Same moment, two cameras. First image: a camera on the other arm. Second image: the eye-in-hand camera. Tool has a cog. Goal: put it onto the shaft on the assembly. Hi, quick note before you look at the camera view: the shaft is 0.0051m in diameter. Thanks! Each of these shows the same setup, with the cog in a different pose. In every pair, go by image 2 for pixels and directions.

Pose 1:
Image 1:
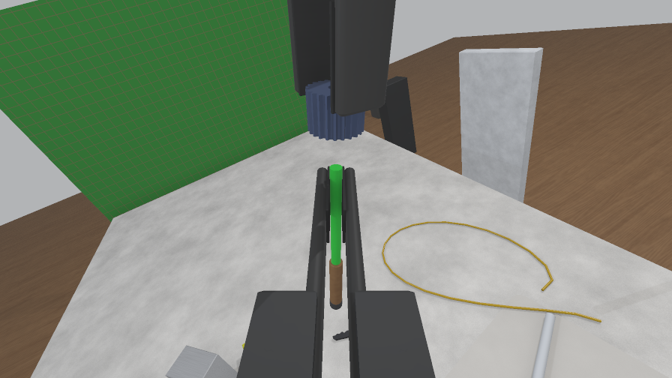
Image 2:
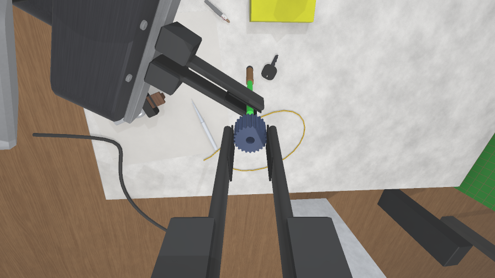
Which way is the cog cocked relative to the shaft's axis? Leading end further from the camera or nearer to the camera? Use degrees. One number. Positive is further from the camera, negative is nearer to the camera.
0

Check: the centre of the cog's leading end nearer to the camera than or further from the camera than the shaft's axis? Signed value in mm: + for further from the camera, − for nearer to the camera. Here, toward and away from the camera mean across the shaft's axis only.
0.0

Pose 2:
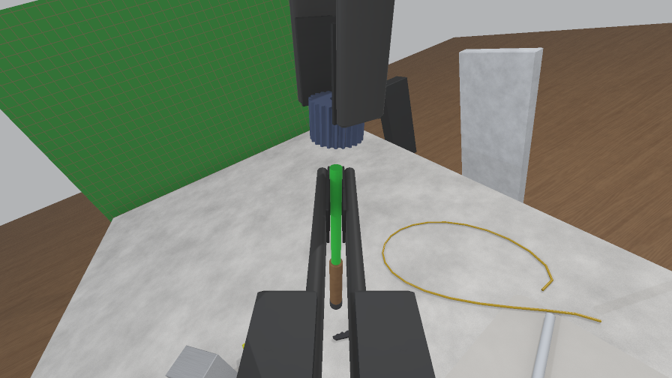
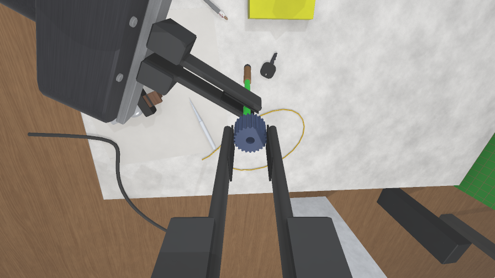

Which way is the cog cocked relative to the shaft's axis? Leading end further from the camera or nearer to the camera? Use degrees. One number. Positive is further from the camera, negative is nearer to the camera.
-1

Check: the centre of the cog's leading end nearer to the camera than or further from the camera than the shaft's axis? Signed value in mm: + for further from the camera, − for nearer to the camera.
+1.7

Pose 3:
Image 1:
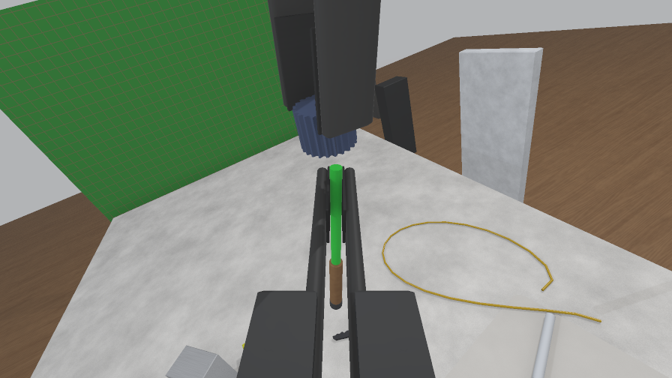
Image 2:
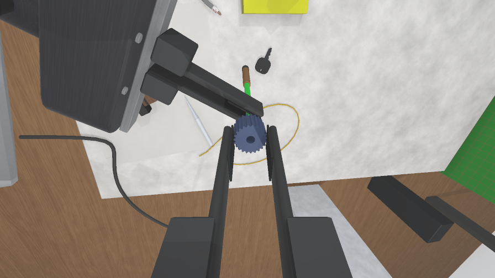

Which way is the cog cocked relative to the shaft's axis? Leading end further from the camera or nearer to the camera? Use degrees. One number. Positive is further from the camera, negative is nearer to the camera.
+8

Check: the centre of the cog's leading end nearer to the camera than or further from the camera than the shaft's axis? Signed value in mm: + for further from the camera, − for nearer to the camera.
-3.8
